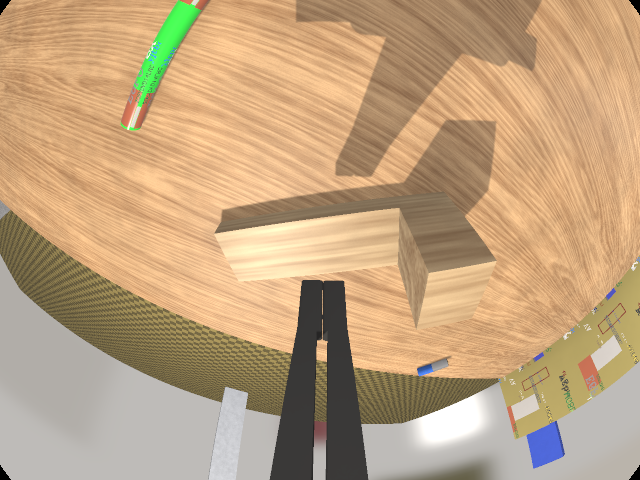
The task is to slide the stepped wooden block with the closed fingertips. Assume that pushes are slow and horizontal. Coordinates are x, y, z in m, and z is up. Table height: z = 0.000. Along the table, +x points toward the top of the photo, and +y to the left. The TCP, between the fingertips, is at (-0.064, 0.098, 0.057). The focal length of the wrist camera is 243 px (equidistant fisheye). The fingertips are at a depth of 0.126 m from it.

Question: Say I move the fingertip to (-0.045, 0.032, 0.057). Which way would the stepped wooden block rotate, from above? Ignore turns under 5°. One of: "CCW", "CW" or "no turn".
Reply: CW
